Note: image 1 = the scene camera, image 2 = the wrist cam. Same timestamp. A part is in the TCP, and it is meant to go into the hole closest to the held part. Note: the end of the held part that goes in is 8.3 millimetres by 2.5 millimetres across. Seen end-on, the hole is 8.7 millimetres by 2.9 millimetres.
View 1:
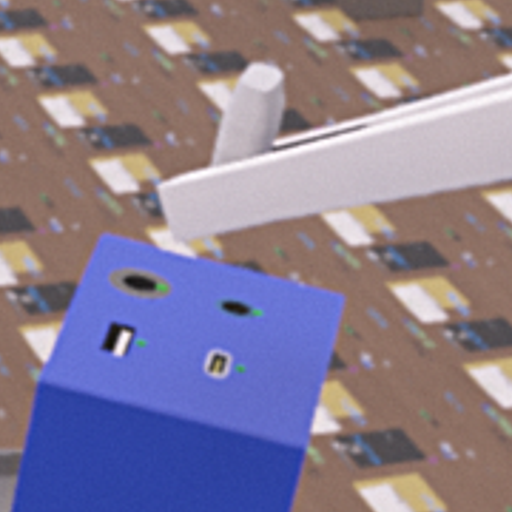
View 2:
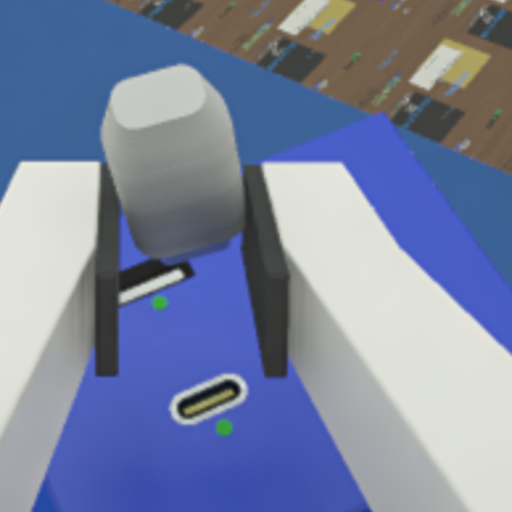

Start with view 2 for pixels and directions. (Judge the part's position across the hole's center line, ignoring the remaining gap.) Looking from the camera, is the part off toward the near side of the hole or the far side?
Far side
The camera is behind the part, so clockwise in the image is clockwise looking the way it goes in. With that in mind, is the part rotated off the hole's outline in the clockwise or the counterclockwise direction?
It's rotated off in the clockwise direction.
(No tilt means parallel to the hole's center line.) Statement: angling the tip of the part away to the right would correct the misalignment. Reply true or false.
false
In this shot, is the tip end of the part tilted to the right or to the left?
It's tilted to the right.
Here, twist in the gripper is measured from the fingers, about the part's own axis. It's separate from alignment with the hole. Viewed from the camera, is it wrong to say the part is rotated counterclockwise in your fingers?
No
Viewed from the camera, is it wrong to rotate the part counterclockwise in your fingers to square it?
Yes
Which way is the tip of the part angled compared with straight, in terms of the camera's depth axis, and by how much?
Away from the camera, 4°
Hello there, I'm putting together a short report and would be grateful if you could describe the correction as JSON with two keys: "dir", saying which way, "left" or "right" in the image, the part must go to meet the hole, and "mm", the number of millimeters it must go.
{"dir": "right", "mm": 1.5}
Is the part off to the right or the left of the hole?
It's off to the left.
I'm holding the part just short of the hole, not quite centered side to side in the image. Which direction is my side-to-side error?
Leftward.
